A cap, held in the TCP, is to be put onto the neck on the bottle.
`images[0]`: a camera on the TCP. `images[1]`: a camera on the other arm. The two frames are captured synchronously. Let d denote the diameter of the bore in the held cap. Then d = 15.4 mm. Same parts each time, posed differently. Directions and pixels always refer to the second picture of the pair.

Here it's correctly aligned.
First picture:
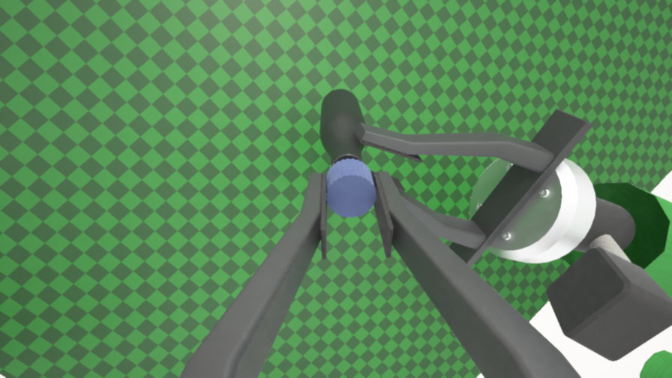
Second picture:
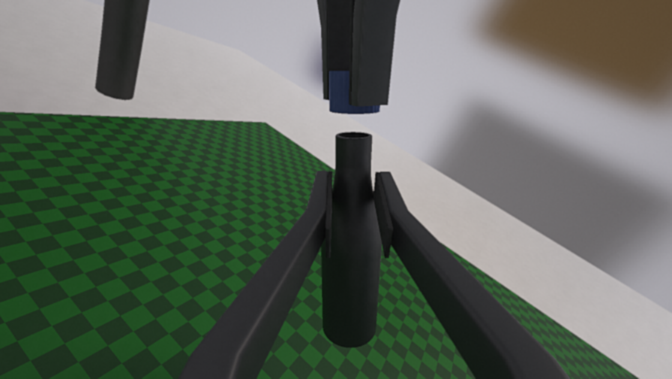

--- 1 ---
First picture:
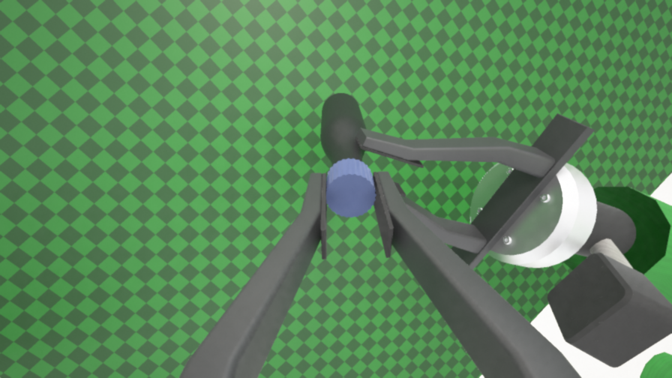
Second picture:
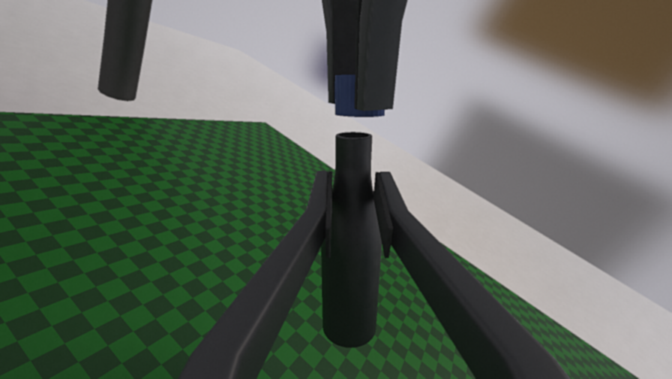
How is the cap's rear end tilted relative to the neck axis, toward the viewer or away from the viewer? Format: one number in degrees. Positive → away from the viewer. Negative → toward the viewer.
+2
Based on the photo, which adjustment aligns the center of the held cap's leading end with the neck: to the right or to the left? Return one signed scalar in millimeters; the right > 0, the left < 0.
-2
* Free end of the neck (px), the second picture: x=353, y=134

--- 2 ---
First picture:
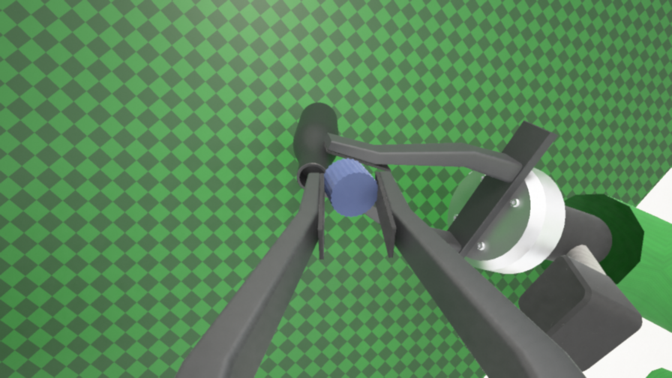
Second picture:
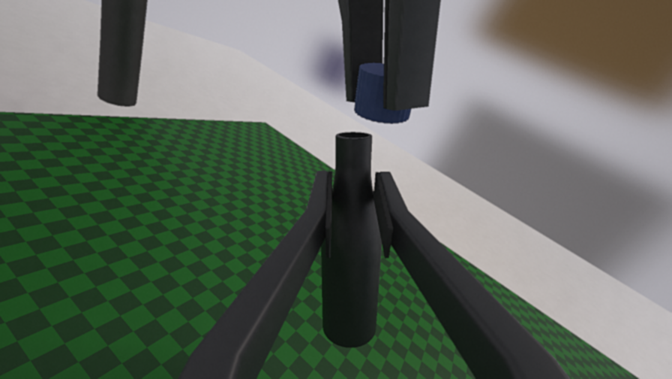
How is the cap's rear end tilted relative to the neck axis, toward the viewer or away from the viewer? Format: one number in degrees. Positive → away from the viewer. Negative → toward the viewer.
-12
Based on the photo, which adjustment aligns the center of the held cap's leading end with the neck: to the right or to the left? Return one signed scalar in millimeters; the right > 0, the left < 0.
-10
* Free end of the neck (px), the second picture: x=353, y=134

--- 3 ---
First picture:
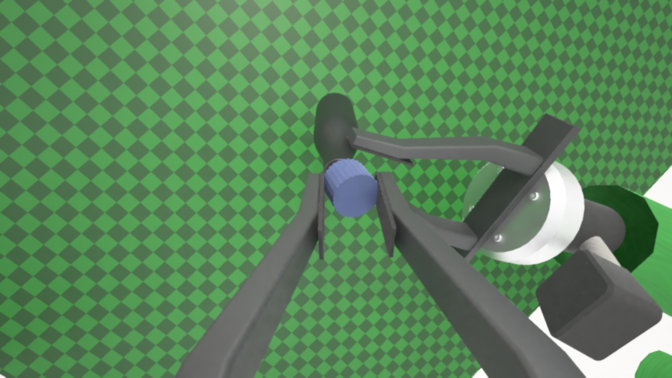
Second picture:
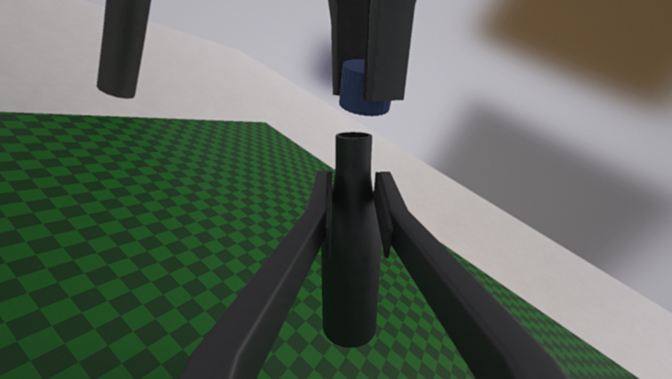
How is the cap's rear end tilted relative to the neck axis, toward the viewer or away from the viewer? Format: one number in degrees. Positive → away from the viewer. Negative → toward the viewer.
-15
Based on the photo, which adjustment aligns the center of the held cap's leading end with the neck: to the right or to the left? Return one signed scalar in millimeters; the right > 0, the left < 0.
-4
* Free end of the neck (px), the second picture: x=353, y=134
